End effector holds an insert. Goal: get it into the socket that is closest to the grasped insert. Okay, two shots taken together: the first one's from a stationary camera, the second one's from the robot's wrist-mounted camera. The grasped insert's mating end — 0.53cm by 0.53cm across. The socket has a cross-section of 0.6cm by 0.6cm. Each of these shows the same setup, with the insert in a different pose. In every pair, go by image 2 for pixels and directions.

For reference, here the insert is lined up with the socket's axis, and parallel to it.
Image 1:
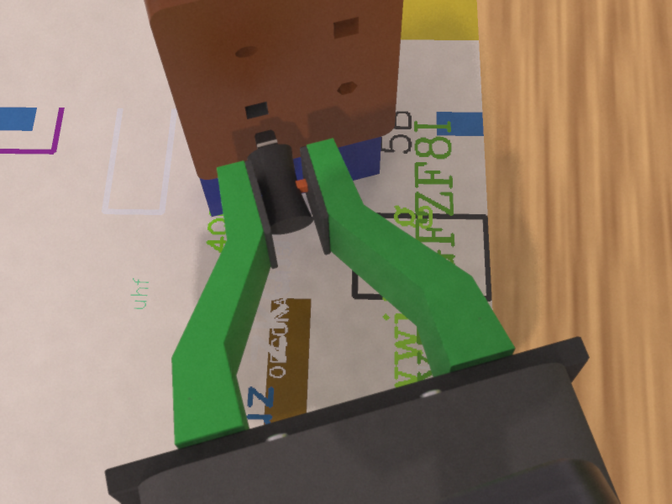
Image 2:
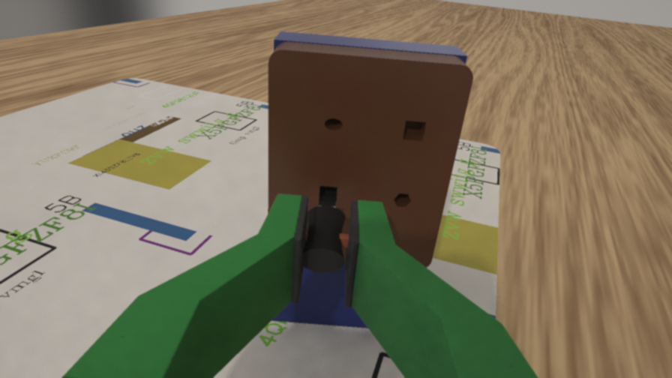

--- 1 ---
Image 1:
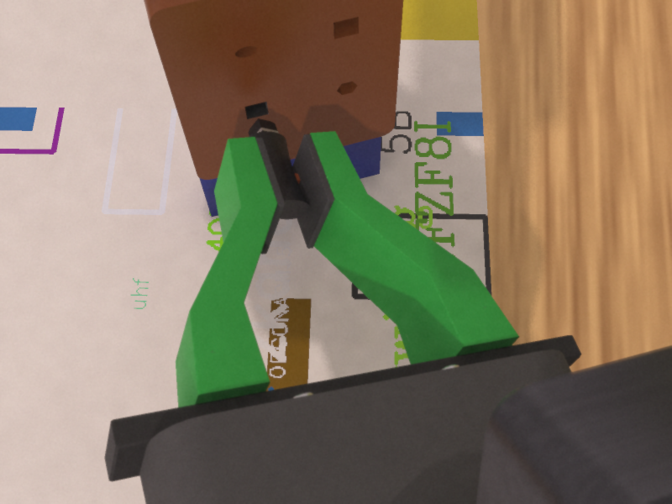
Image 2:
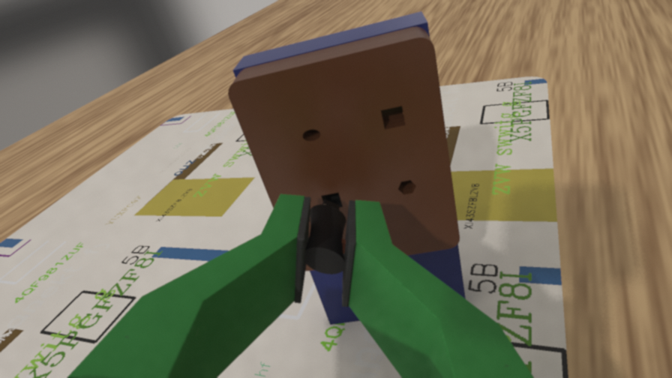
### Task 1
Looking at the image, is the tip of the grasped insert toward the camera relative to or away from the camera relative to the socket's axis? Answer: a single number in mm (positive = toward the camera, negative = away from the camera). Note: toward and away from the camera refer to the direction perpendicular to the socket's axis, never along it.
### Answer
2
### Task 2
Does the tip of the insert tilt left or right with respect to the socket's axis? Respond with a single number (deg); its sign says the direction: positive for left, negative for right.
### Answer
0.6
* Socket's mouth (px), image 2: x=332, y=201
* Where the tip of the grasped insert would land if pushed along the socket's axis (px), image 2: x=329, y=196
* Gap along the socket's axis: 6 mm
